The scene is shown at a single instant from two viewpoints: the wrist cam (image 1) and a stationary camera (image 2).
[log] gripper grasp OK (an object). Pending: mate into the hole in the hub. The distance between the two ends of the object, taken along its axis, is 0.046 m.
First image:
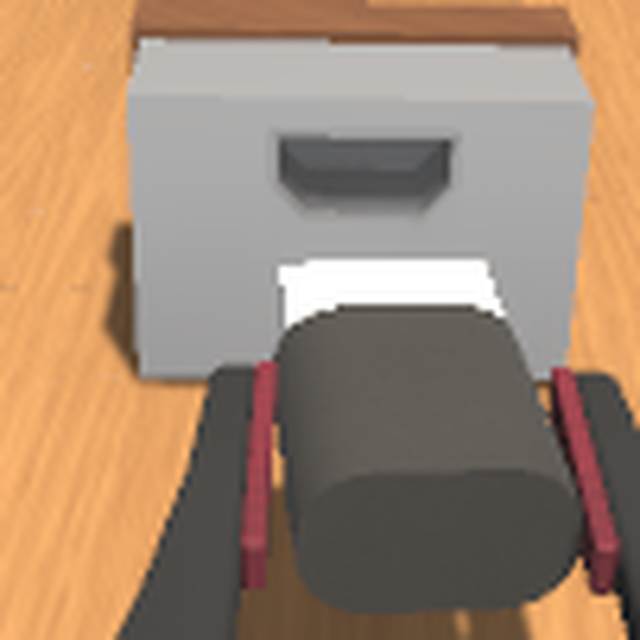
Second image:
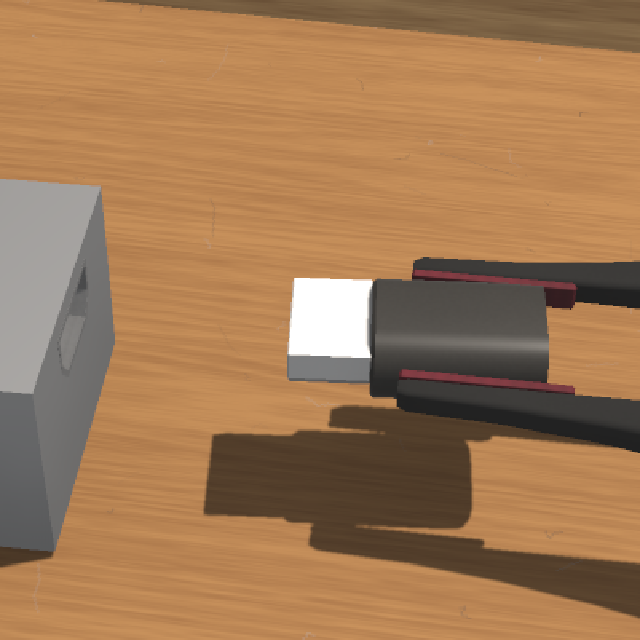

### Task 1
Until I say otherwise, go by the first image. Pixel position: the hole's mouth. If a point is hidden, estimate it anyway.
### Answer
[365, 175]
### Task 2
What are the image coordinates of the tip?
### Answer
[380, 302]
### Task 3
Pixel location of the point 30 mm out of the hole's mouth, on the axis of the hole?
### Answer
[375, 273]
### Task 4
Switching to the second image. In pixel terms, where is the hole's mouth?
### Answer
[74, 322]
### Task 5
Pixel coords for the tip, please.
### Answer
[290, 334]
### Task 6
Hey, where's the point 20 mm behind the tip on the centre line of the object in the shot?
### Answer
[399, 338]
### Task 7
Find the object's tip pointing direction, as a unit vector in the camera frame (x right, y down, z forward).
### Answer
[-1.00, -0.04, 0.01]
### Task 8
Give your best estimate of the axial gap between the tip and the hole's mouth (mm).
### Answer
40.2 mm
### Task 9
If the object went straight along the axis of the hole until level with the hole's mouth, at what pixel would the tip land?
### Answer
[74, 317]
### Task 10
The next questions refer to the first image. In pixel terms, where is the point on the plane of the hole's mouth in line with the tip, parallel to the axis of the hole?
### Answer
[366, 165]
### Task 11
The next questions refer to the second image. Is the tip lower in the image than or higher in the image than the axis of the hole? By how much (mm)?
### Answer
Higher, 1.1 mm
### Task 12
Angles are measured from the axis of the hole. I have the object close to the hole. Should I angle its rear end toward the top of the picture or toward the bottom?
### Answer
Bottom
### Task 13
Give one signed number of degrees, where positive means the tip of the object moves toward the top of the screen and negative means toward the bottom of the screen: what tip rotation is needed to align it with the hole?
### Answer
2
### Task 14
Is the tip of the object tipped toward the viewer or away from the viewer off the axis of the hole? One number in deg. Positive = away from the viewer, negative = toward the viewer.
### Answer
-3
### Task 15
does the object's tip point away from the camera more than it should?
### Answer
no
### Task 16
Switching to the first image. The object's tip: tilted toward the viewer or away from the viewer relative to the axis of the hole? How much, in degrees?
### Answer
0°
